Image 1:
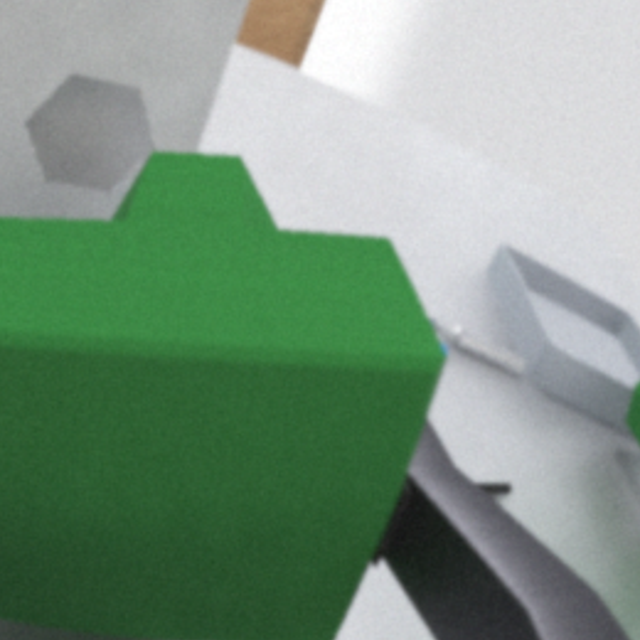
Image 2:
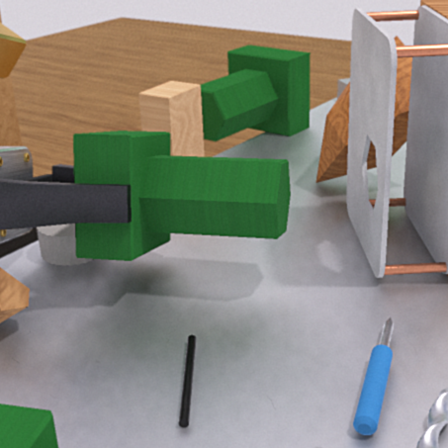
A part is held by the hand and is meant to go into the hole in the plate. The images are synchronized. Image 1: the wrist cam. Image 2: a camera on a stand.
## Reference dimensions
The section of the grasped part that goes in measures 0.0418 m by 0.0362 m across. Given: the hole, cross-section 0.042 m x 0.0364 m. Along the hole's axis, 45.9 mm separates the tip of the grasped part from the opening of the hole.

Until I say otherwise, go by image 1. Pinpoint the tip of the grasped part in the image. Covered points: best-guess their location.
[194, 220]

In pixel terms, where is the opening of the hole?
[91, 136]

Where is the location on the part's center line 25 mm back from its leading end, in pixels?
[188, 267]

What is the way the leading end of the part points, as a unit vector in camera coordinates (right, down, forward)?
[0.09, -0.54, 0.83]

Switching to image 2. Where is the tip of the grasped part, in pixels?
[284, 198]

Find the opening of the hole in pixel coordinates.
[369, 175]

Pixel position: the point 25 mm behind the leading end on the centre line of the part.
[233, 196]

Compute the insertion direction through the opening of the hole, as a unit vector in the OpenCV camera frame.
[1.00, -0.05, 0.03]

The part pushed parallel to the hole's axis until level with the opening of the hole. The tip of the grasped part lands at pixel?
[379, 194]

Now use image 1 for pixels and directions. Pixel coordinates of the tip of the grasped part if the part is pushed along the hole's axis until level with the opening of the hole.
[163, 153]

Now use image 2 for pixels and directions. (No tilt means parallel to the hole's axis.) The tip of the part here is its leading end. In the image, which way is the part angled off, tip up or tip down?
Tip down

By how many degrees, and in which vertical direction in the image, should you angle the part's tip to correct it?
5.1° up

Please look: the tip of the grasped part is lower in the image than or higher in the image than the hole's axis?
Lower

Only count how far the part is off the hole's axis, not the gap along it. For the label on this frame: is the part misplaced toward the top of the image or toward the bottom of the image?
Bottom

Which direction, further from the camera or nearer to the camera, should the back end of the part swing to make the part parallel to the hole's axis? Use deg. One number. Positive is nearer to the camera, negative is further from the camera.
14.9

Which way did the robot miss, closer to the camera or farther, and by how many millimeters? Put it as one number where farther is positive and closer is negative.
-21.7 mm

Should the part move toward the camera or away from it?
away

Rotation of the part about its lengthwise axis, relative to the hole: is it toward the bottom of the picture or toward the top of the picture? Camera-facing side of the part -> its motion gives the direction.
Up

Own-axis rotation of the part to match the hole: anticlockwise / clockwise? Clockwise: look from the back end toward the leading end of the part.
Clockwise
